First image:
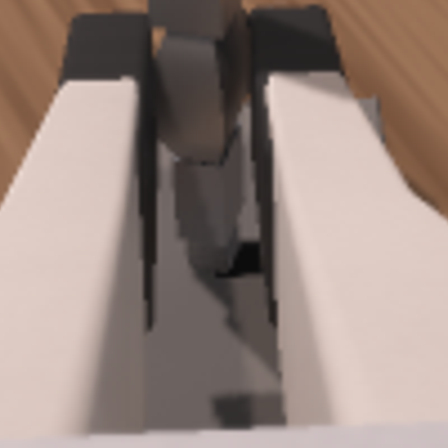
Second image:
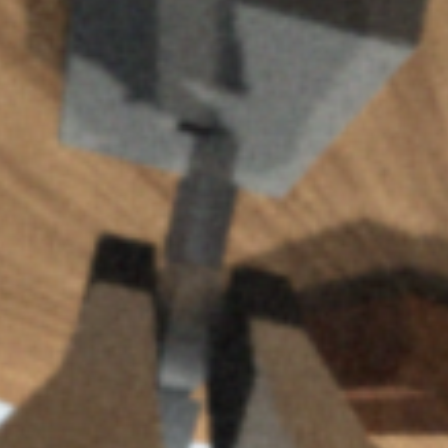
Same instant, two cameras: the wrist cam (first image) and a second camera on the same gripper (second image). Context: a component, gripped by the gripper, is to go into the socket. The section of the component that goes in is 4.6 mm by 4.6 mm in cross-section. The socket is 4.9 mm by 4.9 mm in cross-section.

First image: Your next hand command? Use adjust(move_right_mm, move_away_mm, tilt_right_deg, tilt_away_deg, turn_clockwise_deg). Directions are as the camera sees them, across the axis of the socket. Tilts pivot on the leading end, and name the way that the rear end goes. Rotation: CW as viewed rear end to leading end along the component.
adjust(2.8, 0.0, 1, -5, -18)
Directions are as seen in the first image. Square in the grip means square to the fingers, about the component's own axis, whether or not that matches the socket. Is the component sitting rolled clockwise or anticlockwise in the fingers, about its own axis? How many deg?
Unclear from this view: somewhere between 24° clockwise and 10° anticlockwise. I'd look again from closer, or from another side.
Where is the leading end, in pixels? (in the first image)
(213, 256)
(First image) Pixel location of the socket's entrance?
(239, 258)
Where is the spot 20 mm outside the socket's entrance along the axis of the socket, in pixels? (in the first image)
(236, 130)
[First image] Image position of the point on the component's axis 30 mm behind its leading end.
(201, 38)
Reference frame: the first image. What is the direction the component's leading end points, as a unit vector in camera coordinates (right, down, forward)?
[0.02, 0.72, 0.69]
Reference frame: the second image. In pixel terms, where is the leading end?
(217, 138)
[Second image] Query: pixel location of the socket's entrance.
(197, 130)
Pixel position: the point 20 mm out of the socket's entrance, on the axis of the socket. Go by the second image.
(164, 279)
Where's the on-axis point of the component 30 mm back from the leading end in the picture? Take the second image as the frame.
(170, 364)
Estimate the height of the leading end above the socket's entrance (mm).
0 mm
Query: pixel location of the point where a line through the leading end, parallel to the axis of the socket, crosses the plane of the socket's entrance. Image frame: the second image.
(218, 135)
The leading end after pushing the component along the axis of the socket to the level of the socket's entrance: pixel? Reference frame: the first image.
(213, 259)
